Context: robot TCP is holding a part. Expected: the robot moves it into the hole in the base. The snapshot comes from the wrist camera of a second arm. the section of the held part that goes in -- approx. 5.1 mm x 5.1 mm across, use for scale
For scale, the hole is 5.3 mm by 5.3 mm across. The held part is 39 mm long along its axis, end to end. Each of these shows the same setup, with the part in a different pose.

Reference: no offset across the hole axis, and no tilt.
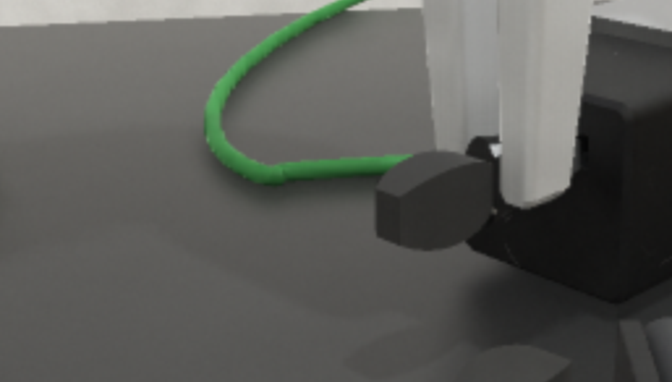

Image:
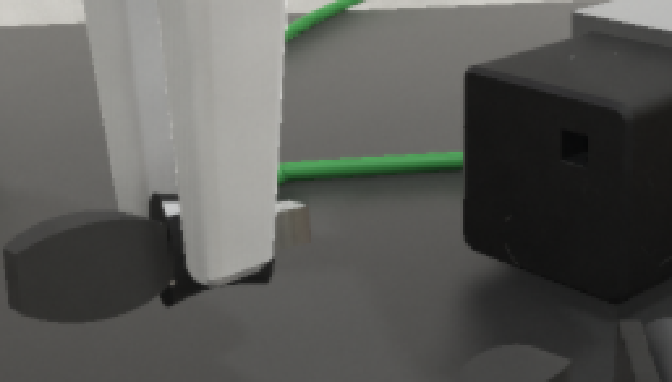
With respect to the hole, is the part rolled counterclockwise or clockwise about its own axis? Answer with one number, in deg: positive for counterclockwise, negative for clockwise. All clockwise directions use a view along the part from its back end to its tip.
+9
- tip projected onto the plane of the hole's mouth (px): (561, 130)
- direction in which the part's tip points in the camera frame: [0.83, -0.13, 0.55]

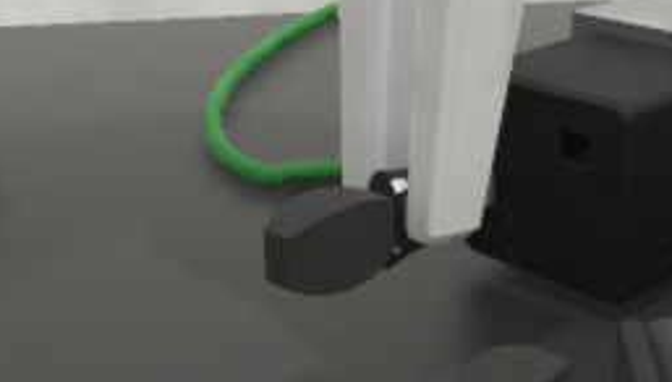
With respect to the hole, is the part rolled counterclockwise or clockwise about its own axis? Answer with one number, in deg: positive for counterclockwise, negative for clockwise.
0
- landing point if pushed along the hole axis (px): (574, 149)
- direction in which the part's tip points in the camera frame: [0.72, -0.22, 0.66]

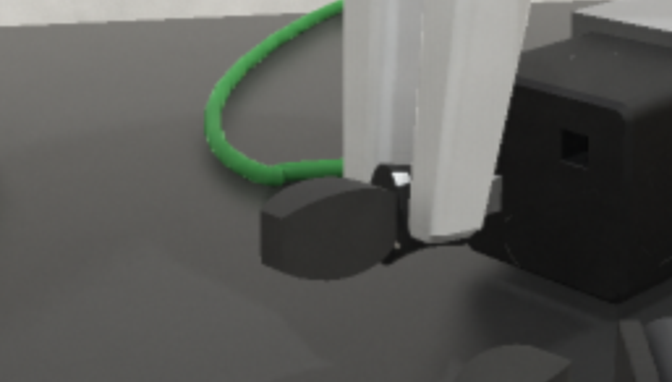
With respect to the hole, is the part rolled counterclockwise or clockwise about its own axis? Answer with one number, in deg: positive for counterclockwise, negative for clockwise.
+4
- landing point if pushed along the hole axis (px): (583, 155)
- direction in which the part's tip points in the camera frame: [0.76, -0.13, 0.63]

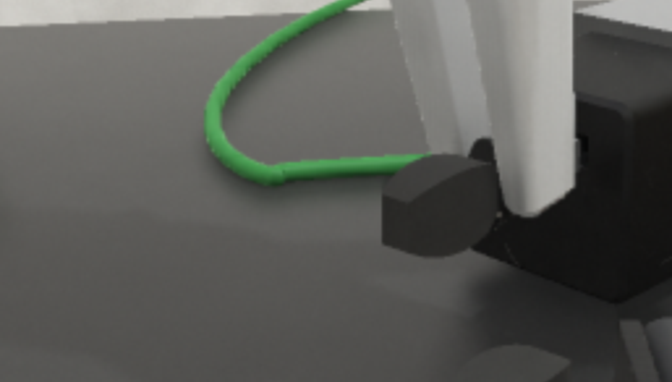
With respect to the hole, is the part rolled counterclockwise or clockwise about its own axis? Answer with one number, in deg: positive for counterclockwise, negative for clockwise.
0
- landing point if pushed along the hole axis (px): (590, 143)
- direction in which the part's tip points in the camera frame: [0.68, -0.23, 0.70]

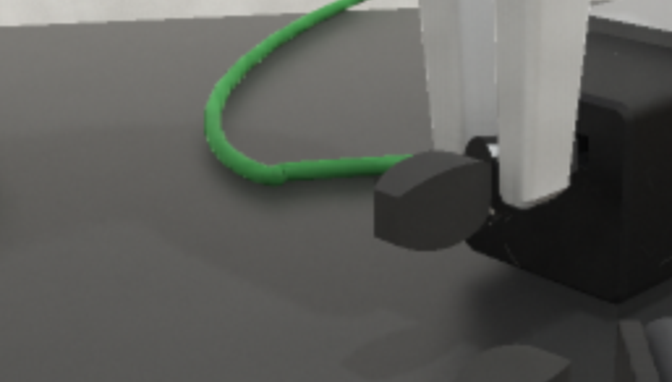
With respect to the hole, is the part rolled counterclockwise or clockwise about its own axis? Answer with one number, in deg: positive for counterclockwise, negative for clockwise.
0
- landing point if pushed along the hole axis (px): (574, 148)
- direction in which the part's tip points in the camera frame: [0.72, -0.21, 0.66]

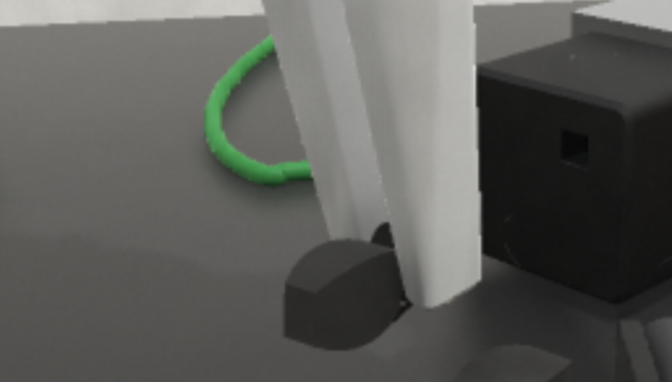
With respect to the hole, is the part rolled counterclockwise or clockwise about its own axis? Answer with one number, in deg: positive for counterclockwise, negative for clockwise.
0
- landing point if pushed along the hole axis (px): (574, 192)
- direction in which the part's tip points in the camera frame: [0.58, -0.18, 0.79]

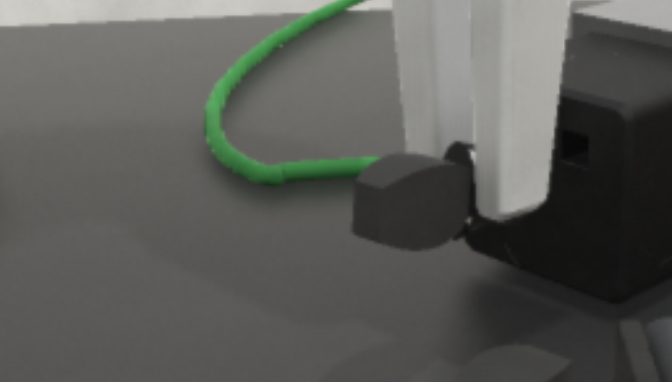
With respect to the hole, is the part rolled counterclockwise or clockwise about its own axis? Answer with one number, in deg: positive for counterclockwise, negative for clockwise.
+1
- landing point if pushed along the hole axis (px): (574, 159)
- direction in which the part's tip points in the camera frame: [0.66, -0.09, 0.74]
